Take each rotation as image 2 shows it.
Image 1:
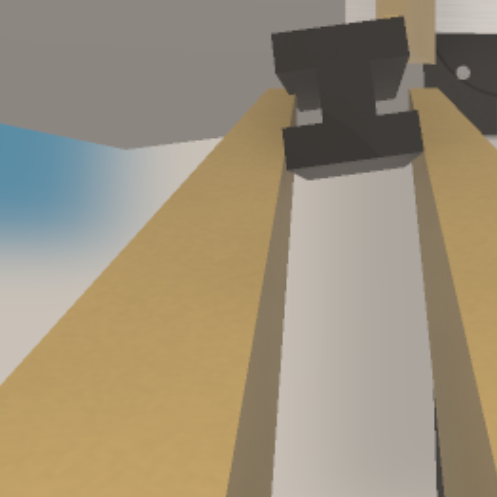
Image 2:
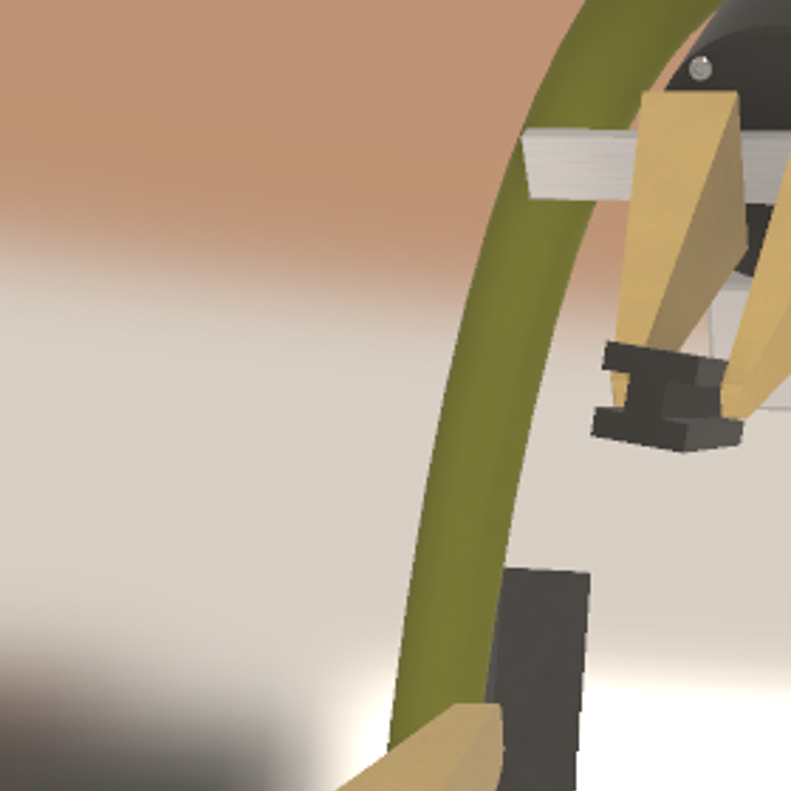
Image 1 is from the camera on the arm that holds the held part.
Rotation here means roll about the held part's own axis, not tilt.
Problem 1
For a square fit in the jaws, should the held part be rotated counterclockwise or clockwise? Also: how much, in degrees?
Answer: counterclockwise, 7.4°
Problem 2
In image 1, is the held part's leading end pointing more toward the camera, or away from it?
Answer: away
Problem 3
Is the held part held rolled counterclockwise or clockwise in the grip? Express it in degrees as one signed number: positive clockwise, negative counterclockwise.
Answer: 7.4
